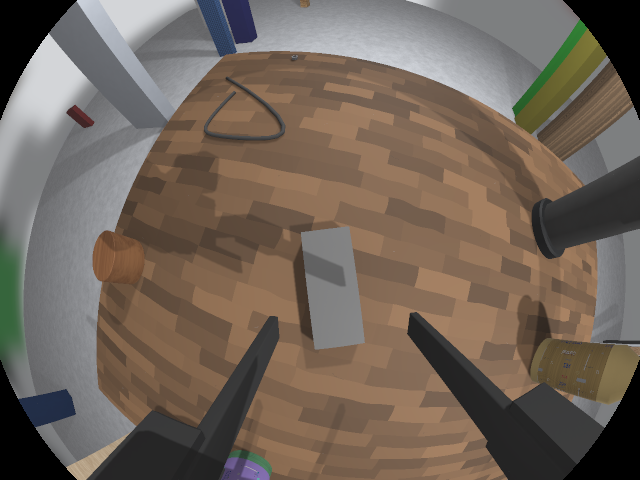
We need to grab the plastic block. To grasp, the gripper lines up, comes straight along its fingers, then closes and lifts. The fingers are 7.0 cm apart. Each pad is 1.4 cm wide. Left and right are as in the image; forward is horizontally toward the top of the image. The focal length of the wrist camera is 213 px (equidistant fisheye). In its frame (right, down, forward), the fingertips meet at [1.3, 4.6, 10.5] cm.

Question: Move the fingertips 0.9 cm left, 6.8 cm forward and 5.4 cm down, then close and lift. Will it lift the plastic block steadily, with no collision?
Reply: No.
